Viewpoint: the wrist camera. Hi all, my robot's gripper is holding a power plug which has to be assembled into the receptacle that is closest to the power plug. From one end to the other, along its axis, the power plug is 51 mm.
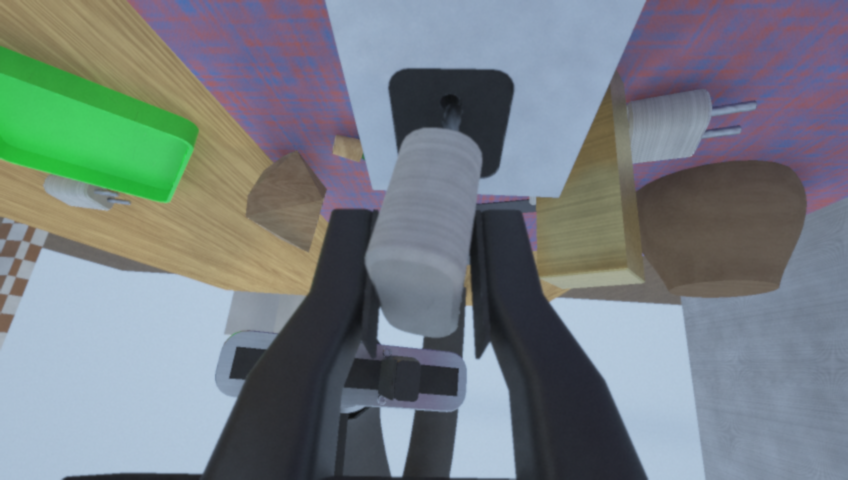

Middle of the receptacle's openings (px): [449, 132]
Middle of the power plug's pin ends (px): [453, 137]
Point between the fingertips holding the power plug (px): [426, 226]
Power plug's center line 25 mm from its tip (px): [437, 207]
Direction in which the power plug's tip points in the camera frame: [0.20, -0.83, 0.51]
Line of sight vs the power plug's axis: 43°

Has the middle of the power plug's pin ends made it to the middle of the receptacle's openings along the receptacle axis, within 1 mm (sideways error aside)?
Yes
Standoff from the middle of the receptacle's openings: 1 mm
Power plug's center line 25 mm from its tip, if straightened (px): [448, 210]
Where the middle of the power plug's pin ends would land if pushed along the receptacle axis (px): [453, 136]

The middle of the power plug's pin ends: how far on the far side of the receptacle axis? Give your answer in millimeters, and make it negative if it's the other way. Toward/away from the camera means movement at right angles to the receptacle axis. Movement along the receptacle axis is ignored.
2

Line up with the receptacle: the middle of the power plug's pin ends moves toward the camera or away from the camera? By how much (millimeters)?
2 mm toward

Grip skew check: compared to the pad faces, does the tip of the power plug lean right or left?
Right

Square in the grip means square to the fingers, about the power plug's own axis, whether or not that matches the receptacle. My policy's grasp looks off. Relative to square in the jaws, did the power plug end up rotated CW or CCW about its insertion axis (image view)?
CCW

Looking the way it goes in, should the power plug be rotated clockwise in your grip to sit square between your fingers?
Yes

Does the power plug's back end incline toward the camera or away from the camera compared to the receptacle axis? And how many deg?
1° toward

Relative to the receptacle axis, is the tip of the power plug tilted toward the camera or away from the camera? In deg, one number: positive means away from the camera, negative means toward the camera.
1

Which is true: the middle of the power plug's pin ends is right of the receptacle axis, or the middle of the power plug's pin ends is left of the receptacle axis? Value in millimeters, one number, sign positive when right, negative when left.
1

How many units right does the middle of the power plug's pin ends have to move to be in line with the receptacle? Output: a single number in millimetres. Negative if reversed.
-1

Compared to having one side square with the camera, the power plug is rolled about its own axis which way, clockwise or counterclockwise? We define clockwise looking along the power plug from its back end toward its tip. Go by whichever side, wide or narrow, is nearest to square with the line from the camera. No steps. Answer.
Counterclockwise
